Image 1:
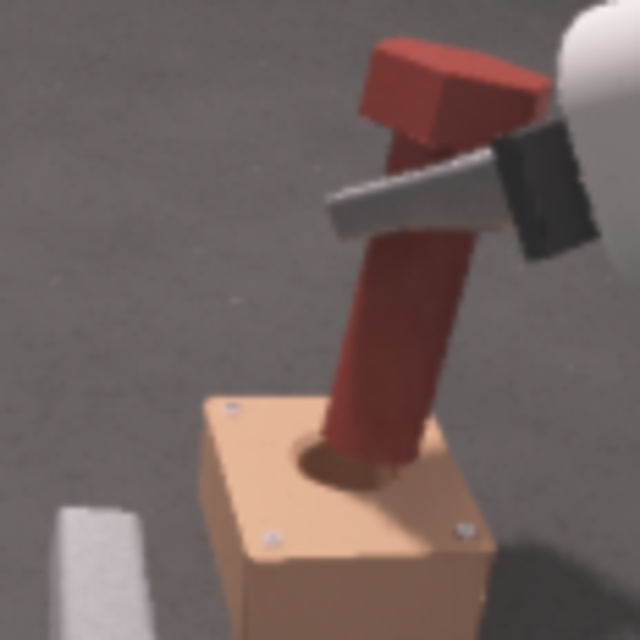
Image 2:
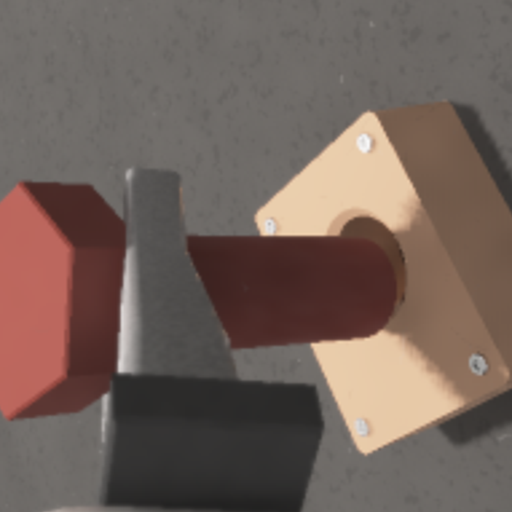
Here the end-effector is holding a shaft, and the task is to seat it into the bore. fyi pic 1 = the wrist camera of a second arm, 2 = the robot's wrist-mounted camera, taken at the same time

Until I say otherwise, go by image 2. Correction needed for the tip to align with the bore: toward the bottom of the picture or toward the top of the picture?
up
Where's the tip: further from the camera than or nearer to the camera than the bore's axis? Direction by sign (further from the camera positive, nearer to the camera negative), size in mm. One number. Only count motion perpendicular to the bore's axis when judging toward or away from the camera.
-4
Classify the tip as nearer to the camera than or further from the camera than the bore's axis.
nearer
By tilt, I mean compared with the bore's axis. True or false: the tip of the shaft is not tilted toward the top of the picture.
True
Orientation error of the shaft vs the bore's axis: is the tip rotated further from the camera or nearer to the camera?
further
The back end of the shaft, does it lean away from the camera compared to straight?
No
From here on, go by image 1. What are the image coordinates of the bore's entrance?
[348, 459]
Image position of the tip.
[369, 443]
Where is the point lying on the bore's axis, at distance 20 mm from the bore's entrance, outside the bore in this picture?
[358, 378]
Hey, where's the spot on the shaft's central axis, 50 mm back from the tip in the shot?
[427, 219]
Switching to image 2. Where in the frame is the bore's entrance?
[363, 266]
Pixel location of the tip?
[357, 287]
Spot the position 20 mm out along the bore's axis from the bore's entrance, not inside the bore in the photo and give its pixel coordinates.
[294, 284]
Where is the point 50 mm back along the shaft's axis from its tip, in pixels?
[172, 294]
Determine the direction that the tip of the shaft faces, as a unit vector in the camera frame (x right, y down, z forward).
[0.77, 0.08, 0.64]
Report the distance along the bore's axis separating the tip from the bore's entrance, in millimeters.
7 mm
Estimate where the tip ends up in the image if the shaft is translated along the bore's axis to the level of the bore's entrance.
[380, 281]
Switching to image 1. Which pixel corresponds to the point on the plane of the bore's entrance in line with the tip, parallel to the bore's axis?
[366, 471]
